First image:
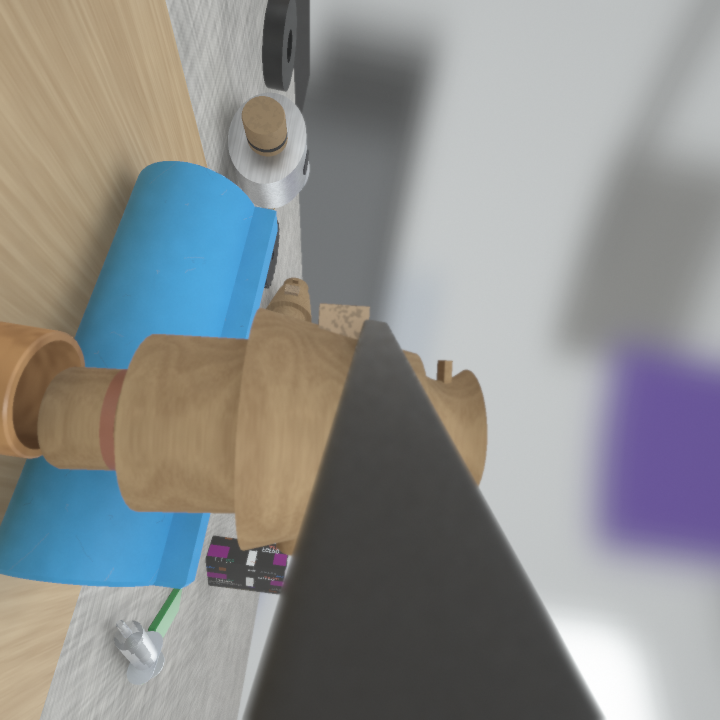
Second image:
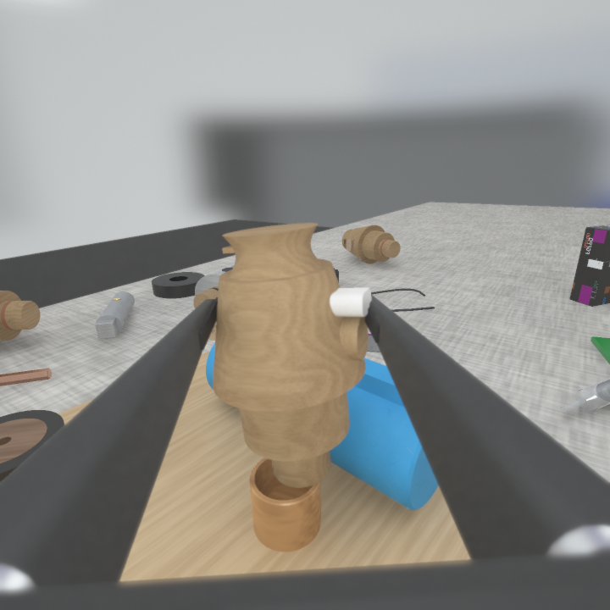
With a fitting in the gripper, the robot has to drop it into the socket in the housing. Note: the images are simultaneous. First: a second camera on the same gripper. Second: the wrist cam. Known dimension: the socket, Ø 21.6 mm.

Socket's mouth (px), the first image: (51, 394)
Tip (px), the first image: (66, 416)
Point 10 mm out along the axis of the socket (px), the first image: (103, 402)
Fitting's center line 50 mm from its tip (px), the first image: (309, 426)
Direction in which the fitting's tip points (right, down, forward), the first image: [-0.99, -0.05, -0.10]
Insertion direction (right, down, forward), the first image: [-0.98, -0.16, -0.07]
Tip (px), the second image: (302, 467)
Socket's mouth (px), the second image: (285, 475)
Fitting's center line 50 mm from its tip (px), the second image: (284, 337)
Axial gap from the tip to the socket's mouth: 1.3 mm
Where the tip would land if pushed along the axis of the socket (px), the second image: (302, 470)
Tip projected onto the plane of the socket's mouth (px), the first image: (60, 416)

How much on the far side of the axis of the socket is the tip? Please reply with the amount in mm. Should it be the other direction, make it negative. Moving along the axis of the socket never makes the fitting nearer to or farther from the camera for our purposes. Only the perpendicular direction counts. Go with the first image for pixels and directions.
5.2

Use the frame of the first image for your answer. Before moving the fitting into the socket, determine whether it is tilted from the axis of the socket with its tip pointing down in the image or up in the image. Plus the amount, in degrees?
Down, 6.6°

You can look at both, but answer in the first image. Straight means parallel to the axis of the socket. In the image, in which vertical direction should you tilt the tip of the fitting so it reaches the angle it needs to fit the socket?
Up

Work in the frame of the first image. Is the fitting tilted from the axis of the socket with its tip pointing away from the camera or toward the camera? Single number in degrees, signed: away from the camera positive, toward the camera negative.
-0.5
